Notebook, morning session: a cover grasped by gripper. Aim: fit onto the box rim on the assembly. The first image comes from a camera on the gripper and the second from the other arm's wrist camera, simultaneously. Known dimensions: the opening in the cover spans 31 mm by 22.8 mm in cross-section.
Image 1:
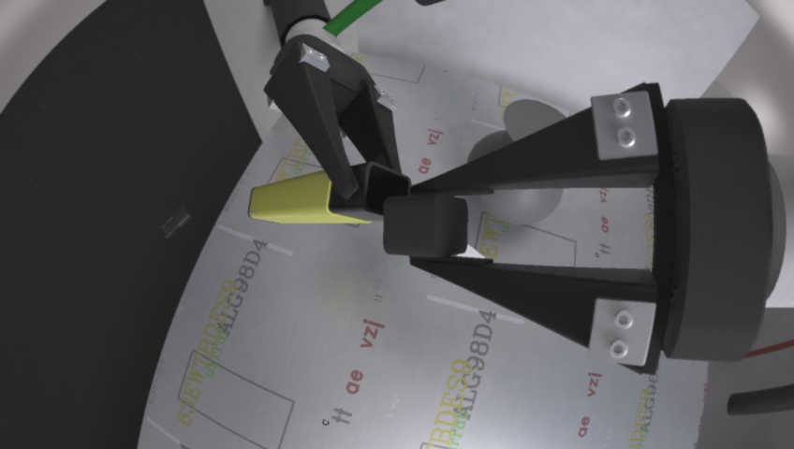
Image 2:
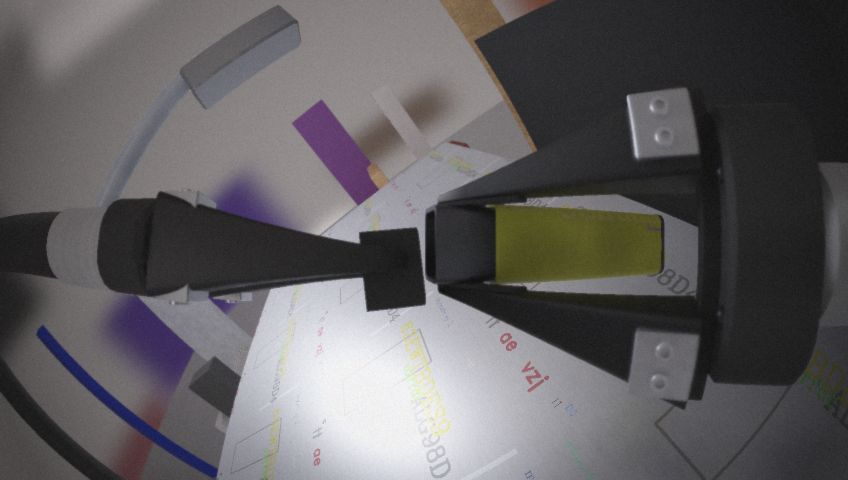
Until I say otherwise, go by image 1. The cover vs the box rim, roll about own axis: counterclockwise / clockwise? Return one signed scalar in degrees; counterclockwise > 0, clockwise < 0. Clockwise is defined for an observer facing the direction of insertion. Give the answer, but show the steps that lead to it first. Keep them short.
Across its leading end, its midline runs from (404, 252) to (405, 198)
Matched to the box rim, that would run from (402, 252) to (407, 199)
So it's rolled about 9° counterclockwise
Final answer: +9
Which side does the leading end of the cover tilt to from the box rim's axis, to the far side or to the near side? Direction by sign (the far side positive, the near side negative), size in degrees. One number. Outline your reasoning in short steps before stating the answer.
Leading end at (405, 225)
20 mm back along its center line: (443, 225)
If it were straight, that would be at (441, 226)
The difference has a component of 2.3 px to the far side
At about 1.27 px/mm, that's 2.3 / 1.27 = 1.8 mm
Its rear end leans asin(1.8 / 20) = 5° that way, so its leading end points to the near side
Final answer: -5
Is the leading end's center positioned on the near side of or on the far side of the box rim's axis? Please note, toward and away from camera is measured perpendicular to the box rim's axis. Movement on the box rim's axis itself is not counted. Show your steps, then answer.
Image 1: leading end at (405, 225), box rim at (389, 192)
Image 2: leading end at (417, 267), box rim at (430, 244)
Let g be the gap along the axis, d the offset away from image 1's camera, and s the offset downward in image 1
s ≈ 15.4 mm
In image 1 it looks 6.0 mm out along the axis: 0.74 g + 0.67 d - 0.05 s = 6.0
In image 2 it looks 10.1 mm across the axis (down is positive): 0.98 d + 0.22 s = 10.1
Solving: g = 2.9 mm, d = 6.8 mm
Final answer: Far side
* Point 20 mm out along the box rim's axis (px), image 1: (425, 189)
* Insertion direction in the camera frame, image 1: [-0.75, -0.01, 0.66]
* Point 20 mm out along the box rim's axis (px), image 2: (380, 244)
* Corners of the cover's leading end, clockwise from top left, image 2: (418, 225), (427, 305), (417, 303), (409, 235)
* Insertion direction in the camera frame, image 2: [0.98, 0.00, 0.18]
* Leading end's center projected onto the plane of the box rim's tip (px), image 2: (424, 267)
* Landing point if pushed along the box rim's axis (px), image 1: (400, 225)
